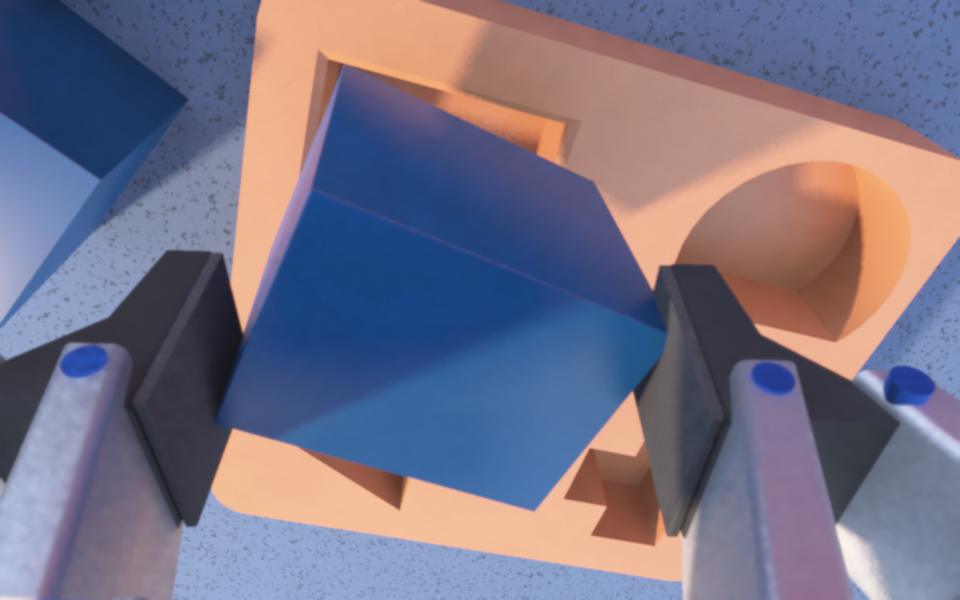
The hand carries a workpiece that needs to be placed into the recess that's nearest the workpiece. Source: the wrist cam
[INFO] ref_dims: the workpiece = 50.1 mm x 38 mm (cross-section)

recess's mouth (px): (429, 181)
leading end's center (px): (432, 212)
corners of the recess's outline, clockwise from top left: (326, 61), (569, 127), (514, 280), (300, 231)
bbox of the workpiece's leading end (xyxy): [272, 62, 593, 327]
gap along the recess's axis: 21 mm
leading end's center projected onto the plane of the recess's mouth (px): (435, 169)
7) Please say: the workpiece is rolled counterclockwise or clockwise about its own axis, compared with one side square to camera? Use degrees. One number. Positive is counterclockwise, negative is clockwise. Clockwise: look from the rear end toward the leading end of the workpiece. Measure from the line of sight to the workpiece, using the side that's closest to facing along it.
-29
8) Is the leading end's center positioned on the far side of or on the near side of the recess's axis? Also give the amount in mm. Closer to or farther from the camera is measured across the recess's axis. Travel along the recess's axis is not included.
near side, 3 mm
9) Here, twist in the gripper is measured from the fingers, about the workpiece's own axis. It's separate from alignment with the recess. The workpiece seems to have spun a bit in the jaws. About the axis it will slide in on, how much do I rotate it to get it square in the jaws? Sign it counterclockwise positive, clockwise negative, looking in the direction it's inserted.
26°
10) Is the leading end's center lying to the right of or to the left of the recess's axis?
right
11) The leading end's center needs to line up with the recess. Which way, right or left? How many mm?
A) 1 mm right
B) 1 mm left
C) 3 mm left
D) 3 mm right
B
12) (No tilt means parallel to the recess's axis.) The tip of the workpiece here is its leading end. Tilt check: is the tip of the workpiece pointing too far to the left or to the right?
left
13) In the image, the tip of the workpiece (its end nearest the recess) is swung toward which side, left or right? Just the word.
left
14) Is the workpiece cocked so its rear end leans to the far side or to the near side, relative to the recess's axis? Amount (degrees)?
0°
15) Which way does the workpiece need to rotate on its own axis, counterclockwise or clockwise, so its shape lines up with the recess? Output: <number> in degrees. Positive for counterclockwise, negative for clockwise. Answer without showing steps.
12
